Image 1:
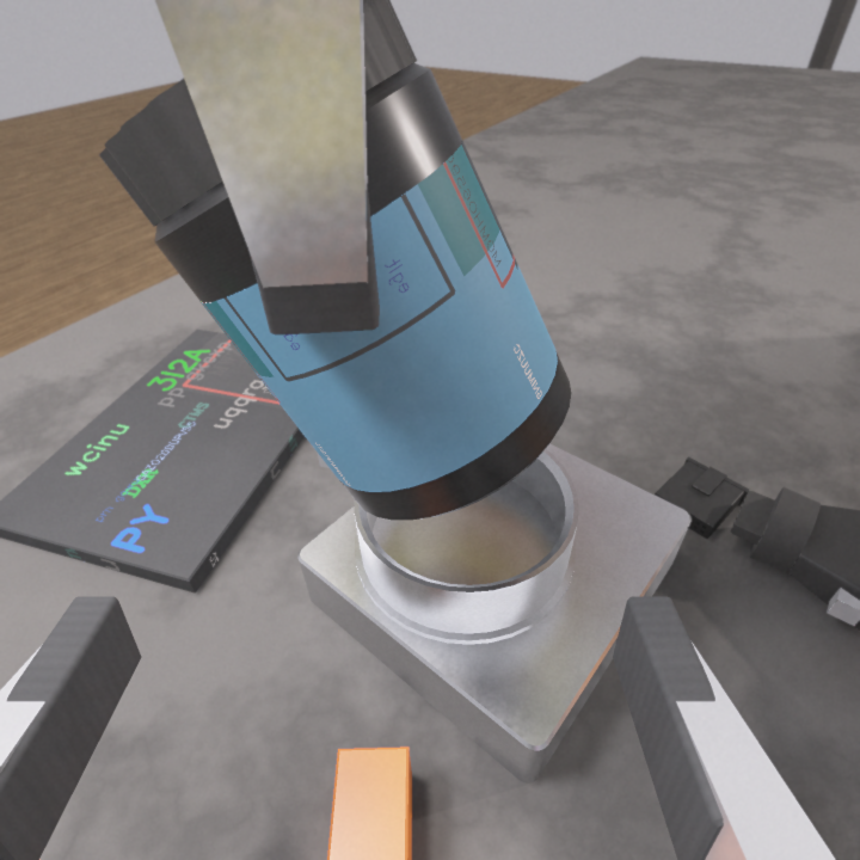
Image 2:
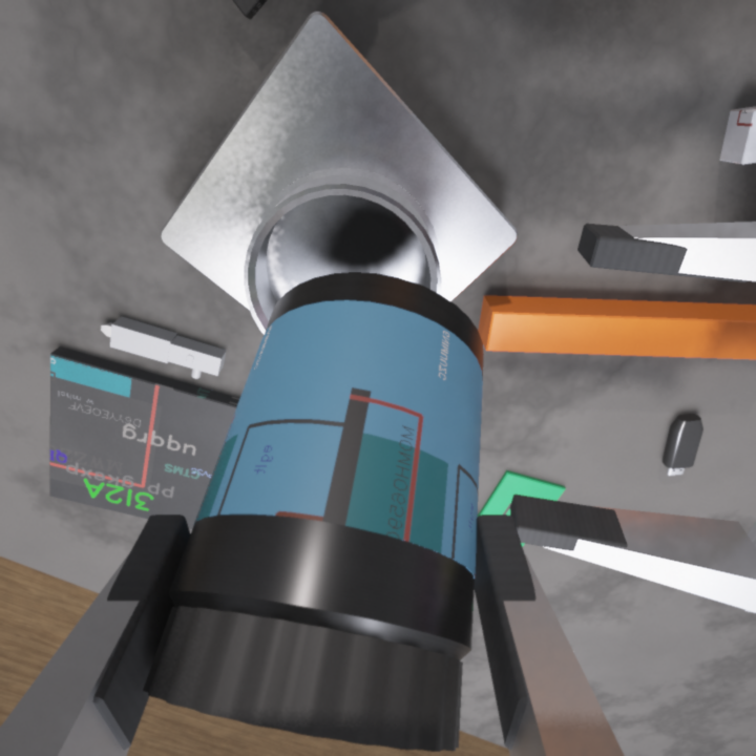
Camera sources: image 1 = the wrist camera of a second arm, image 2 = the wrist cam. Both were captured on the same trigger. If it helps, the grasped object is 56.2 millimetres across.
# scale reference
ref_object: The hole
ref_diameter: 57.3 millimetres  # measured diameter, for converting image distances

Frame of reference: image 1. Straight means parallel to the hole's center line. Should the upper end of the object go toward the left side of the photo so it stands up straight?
No

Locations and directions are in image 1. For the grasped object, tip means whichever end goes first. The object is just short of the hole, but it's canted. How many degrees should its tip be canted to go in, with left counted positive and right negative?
+27°

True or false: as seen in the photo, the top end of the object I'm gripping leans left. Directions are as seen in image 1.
True

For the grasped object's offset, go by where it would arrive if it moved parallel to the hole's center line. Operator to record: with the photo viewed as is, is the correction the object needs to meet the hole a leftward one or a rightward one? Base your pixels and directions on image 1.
Rightward

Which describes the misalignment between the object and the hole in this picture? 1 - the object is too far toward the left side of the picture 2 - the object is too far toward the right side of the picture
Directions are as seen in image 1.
1

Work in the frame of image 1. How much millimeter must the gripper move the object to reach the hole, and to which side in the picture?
2.1 mm to the right

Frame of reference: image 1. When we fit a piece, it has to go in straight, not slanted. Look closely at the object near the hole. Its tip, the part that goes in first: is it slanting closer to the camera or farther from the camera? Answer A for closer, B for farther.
A

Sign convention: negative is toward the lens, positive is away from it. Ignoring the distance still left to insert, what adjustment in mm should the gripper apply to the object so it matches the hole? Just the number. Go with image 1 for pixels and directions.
11.1

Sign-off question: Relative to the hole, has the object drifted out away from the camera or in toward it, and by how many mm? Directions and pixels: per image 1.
In toward the camera, 11.1 mm

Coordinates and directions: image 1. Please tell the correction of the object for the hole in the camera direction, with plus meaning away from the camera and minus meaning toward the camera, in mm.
+11.1 mm
